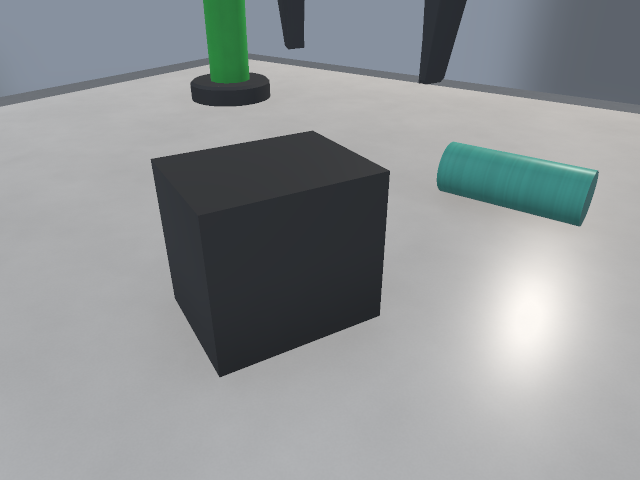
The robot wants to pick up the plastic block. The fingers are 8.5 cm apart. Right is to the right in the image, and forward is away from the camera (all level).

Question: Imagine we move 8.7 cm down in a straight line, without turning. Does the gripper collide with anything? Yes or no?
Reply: No
